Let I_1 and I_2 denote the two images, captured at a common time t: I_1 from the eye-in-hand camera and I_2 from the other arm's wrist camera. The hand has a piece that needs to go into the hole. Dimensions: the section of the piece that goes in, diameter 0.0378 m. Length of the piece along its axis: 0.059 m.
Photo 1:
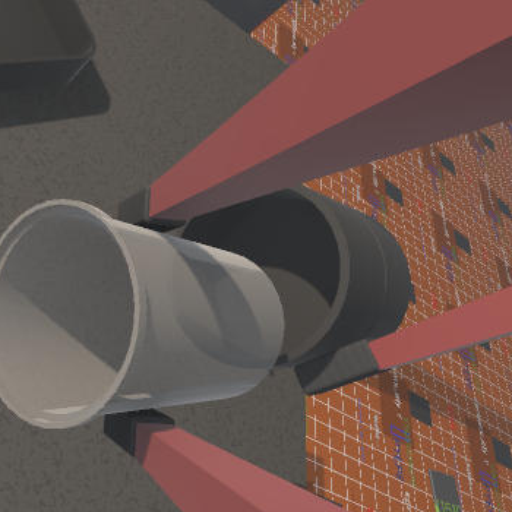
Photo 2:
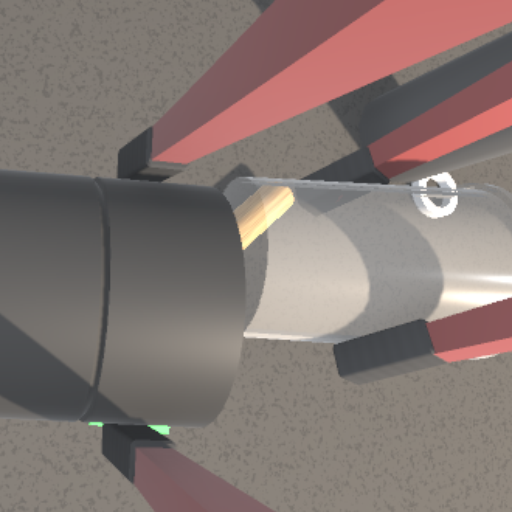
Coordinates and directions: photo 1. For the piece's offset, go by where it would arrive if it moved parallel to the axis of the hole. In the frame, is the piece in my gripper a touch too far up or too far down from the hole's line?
down

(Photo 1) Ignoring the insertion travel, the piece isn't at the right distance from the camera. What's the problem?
It's too far from the camera.
